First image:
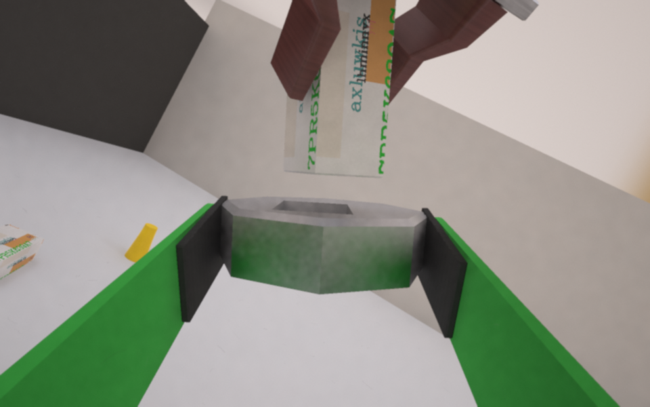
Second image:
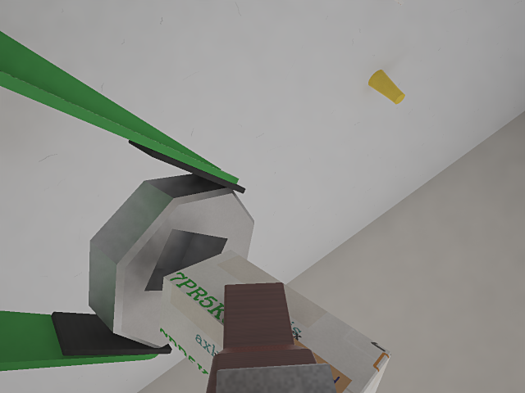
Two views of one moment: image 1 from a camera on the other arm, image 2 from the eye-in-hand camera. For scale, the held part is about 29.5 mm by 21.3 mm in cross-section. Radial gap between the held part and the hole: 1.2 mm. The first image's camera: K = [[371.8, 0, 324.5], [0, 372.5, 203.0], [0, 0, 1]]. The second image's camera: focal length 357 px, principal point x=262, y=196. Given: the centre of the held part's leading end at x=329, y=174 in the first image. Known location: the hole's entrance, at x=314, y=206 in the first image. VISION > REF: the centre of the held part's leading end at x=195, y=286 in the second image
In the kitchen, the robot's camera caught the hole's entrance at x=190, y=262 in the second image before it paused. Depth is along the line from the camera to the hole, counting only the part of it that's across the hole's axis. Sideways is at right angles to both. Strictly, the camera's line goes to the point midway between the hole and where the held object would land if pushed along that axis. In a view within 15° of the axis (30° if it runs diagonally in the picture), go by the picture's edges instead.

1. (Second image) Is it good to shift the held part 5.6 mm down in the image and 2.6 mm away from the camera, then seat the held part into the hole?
Not yet. That move goes the wrong way. Twist the held part 23° clockwise, as seen from its tail end. Shift the held part 5.6 mm up in the image and 2.6 mm away from the camera. Then guide it straight in.
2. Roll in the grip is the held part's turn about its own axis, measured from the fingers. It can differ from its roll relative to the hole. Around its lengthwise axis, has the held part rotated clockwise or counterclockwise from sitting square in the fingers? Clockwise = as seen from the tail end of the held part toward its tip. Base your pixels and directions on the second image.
Clockwise
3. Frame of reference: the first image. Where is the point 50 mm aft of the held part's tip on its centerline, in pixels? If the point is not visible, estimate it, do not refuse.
x=339, y=9
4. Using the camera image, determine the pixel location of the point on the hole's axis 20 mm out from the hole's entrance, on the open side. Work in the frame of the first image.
x=317, y=145
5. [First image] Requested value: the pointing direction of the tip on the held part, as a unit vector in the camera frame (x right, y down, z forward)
[-0.06, 0.99, 0.09]
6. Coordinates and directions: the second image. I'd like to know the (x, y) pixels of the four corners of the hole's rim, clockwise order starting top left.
x=172, y=228, x=228, y=238, x=204, y=289, x=144, y=290
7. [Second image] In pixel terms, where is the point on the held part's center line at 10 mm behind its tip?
x=215, y=301
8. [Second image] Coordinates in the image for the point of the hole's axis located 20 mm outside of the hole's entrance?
x=226, y=289
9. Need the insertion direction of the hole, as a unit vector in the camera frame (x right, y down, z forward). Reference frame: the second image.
[-0.75, -0.37, 0.55]
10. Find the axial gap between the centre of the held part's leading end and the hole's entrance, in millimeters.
10.8 mm
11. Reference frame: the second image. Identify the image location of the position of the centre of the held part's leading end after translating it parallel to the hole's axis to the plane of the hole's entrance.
x=176, y=272
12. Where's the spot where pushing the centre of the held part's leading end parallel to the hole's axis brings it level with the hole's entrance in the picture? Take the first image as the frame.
x=327, y=208
